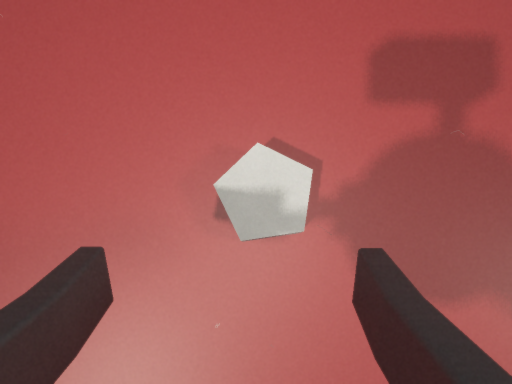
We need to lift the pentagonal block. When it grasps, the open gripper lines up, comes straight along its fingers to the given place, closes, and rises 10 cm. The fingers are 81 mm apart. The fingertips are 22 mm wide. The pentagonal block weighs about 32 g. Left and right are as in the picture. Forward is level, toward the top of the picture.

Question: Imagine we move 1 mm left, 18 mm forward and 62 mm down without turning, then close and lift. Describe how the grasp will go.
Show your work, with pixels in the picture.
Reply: Open fingertips: (164, 231) and (317, 232)
Their height above the table: 12 mm
Way in: clear.
The fingers overlap it by 9 mm from their tips.
Width at the pads: 37 mm
Once gripped, the pads press on it about 20° from head-on.
Weight: about 32 g
Center of mass: (265, 196)
The pads can hold that.
Answer: It's held firmly, and lifts cleanly.

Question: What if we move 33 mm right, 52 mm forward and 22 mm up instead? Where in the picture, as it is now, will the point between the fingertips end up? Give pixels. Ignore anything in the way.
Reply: (341, 96)

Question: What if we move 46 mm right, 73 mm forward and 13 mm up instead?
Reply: (369, 50)
